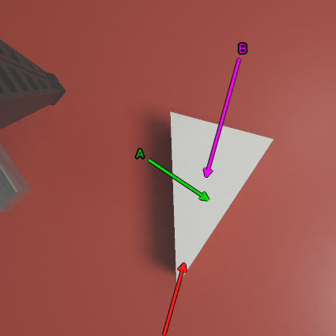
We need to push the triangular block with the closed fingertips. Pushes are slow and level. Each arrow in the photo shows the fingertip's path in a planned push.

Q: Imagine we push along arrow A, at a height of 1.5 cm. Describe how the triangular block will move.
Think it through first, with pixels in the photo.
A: The push goes from (149, 160) to (207, 199).
In the photo, it goes mostly right.
The center of mass is at (207, 180).
The push's line passes below the center of mass.
Pushing right, below the center of mass, turns it counterclockwise.
Answer: It slides, and turns counterclockwise by about 25° (seen from above).
